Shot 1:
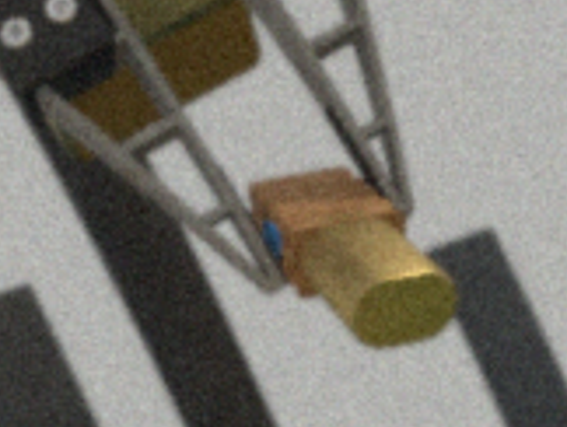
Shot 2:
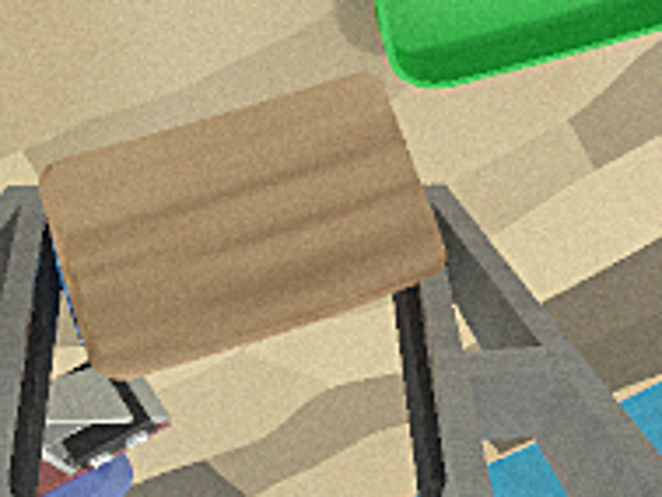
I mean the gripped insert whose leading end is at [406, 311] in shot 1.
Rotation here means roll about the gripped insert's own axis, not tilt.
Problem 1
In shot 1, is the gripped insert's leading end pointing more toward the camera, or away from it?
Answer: Toward
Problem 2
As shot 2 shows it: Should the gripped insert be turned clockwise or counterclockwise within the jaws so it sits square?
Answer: Clockwise
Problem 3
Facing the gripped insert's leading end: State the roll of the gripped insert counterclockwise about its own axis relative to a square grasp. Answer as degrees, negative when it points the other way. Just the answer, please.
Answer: -18
